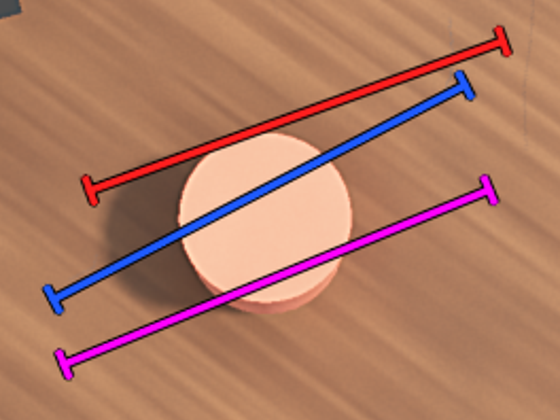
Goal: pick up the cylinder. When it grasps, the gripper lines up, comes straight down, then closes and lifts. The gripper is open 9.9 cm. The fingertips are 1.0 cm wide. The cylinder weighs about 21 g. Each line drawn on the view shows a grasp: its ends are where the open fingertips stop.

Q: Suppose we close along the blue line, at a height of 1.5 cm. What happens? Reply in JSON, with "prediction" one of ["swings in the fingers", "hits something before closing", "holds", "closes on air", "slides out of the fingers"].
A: {"prediction": "holds"}
